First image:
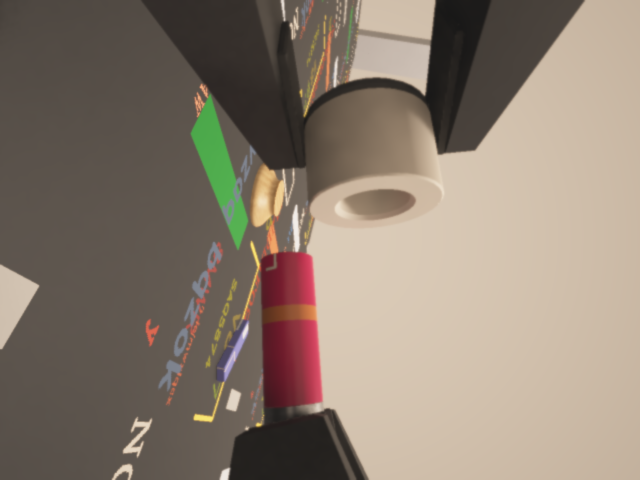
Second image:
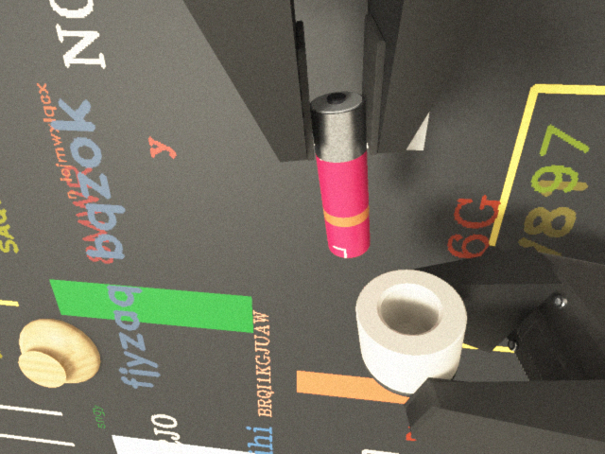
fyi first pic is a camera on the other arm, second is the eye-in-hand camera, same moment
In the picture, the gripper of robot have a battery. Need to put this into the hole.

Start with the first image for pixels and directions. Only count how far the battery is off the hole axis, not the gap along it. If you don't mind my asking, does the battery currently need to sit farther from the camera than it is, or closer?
closer
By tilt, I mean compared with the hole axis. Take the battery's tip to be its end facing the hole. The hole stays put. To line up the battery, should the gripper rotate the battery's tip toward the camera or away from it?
Rotate the tip 2° toward the camera.
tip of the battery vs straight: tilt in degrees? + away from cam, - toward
+2°
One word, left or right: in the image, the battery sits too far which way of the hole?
left
